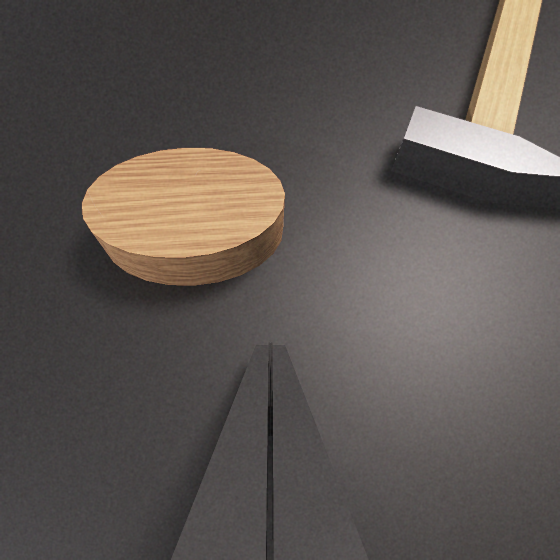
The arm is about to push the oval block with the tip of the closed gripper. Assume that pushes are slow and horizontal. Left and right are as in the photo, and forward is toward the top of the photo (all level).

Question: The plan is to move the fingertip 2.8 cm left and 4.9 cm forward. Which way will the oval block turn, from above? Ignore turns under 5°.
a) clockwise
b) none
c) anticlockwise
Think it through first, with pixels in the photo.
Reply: The push goes from [270, 356] to [209, 251].
In the photo, it goes mostly up.
The center of mass is at [190, 216]. Projected to the push's height, it's at [192, 225].
The push's line passes through the center of mass.
Pushing up, through the center of mass, slides it with almost no turn.
Answer: b
